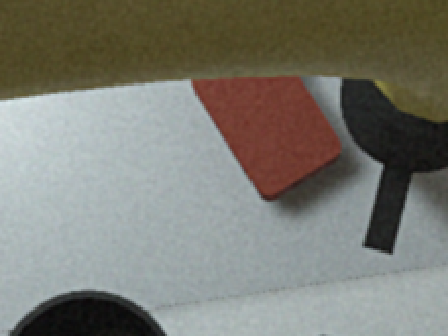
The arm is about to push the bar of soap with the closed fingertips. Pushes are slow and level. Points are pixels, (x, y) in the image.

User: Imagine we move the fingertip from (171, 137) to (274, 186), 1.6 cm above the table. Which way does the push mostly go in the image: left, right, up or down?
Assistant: right

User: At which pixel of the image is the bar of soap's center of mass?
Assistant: (266, 117)

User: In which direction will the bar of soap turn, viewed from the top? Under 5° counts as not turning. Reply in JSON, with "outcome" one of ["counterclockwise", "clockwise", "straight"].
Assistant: {"outcome": "counterclockwise"}
